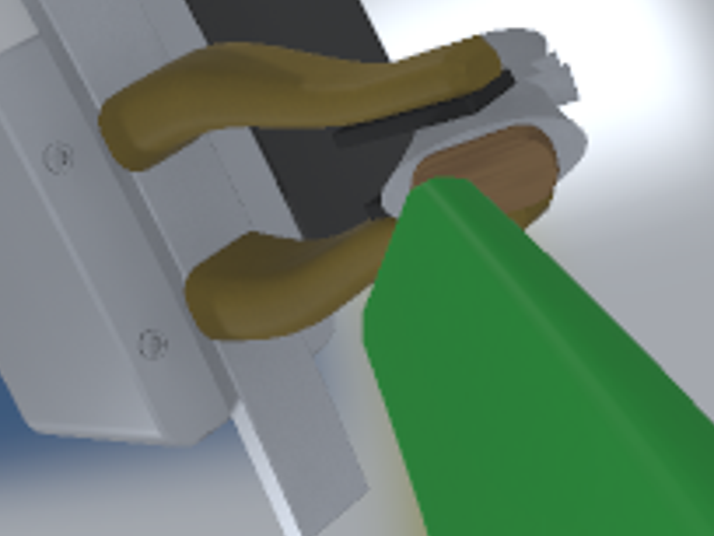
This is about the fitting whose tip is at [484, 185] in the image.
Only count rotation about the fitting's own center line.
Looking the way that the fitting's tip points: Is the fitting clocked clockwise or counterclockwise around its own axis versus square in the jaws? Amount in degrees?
4° counterclockwise
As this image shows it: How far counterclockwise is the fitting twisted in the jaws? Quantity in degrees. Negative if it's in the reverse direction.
-4
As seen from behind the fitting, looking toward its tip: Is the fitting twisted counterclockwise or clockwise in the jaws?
counterclockwise
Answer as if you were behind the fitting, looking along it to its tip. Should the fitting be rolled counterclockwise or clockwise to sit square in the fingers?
clockwise
